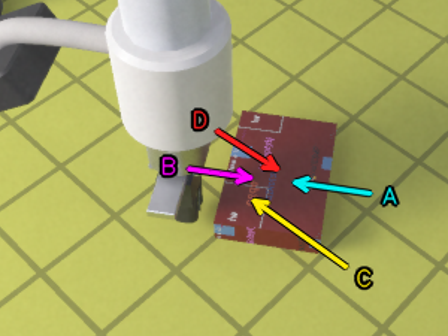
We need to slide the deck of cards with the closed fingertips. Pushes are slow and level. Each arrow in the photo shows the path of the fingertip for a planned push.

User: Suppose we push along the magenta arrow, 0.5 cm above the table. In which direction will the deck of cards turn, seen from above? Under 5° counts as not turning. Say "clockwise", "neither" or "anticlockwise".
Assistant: neither
